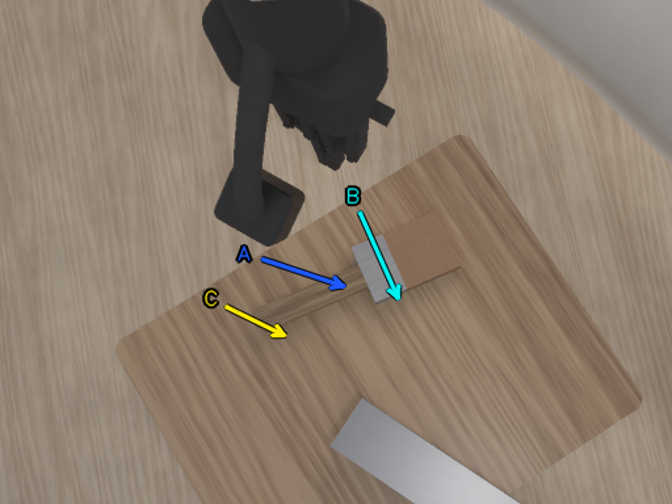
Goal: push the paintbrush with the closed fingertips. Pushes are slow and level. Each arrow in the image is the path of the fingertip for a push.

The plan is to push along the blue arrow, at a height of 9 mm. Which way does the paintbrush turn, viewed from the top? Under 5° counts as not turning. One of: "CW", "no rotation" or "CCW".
CCW
